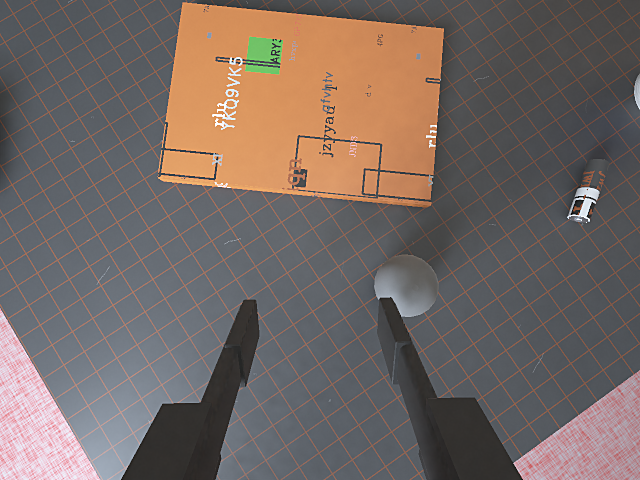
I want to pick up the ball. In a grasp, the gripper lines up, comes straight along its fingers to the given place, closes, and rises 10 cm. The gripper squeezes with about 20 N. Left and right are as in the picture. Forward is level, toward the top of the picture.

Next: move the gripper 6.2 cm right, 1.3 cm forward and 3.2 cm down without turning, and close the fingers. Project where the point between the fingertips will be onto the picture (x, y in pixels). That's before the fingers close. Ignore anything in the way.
(403, 290)

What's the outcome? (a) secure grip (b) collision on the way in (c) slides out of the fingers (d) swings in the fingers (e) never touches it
a

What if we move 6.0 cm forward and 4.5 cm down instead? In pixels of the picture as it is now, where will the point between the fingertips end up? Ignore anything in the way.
(318, 228)

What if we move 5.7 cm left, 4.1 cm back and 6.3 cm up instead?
(177, 447)

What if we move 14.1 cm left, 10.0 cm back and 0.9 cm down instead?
(89, 479)
